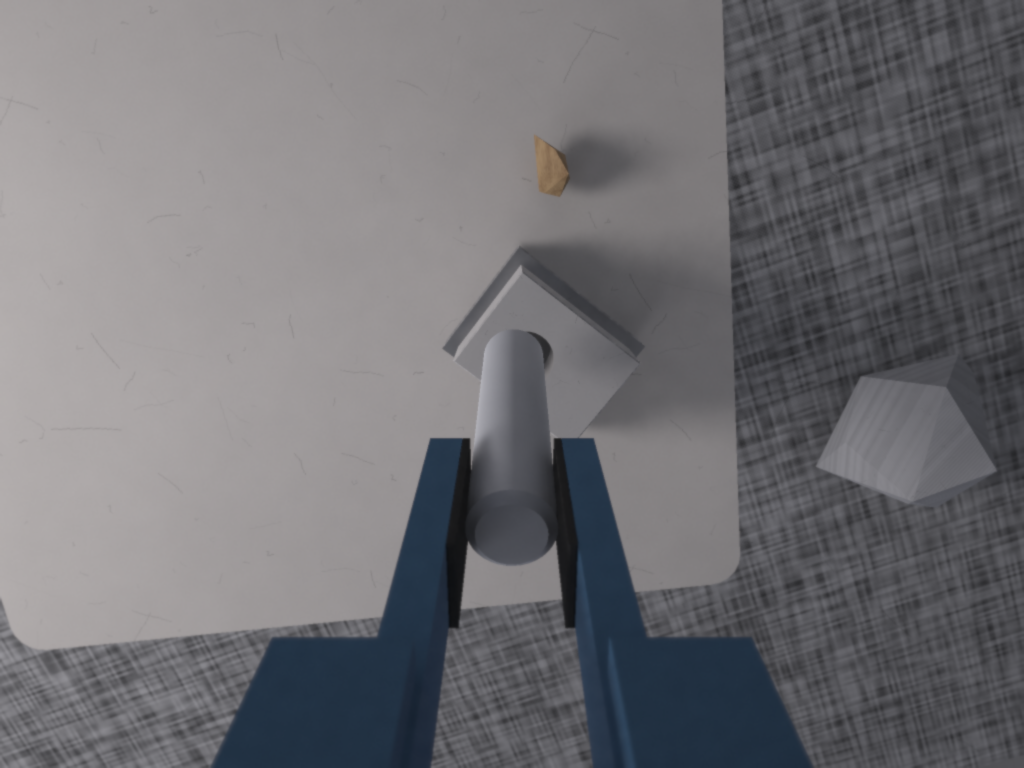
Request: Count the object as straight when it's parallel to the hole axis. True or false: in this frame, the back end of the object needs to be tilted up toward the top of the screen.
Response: True

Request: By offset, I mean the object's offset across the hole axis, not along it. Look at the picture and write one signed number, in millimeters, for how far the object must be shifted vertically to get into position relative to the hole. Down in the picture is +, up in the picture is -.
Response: +4.7 mm

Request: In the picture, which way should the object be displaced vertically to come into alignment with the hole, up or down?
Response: Down

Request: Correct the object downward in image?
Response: Yes

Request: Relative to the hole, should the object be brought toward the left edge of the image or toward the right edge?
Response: It should be brought toward the right edge.

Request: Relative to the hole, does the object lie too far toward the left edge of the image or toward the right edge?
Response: It lies too far toward the left edge.

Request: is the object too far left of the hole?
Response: yes
